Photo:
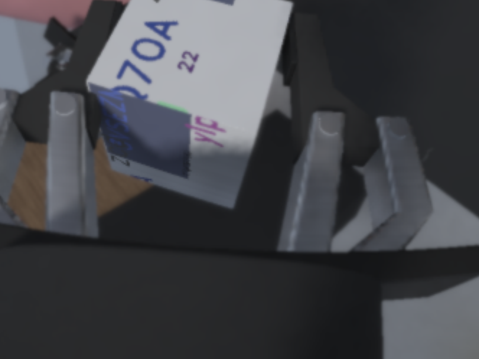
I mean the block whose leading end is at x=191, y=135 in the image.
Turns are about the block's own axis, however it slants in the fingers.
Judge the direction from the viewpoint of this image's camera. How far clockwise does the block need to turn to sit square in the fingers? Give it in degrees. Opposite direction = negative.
-14

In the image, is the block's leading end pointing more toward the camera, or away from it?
Away

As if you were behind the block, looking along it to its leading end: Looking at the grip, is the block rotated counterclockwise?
No

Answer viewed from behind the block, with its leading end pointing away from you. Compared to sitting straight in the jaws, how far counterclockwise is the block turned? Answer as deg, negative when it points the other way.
-14
